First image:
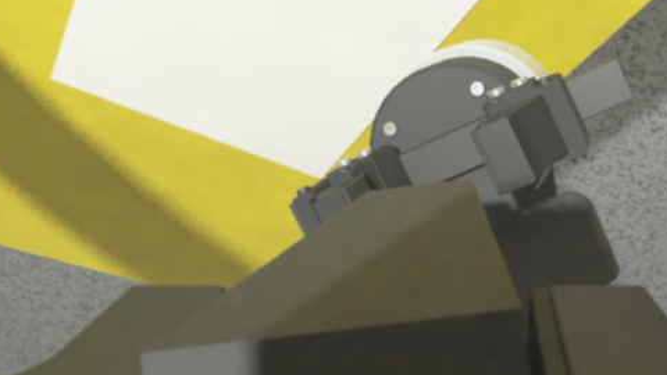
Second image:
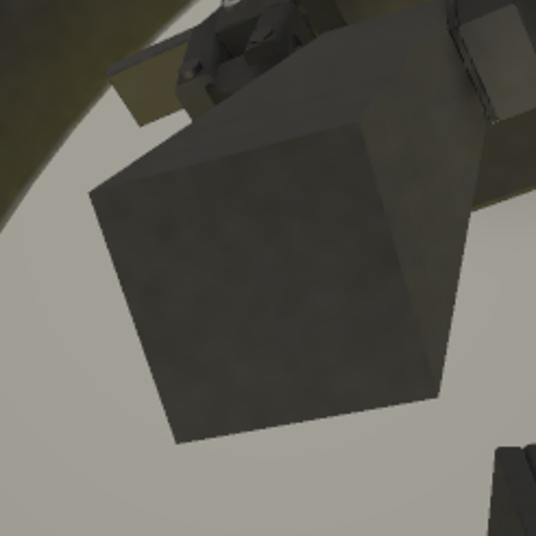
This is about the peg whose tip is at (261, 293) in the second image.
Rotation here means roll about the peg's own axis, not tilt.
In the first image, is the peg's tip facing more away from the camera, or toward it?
Away
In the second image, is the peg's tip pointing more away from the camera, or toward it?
Toward
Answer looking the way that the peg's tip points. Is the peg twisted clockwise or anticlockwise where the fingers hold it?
Anticlockwise
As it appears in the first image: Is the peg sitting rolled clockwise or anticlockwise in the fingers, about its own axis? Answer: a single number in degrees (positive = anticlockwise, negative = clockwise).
7
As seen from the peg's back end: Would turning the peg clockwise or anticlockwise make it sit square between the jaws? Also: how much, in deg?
Clockwise, 7°
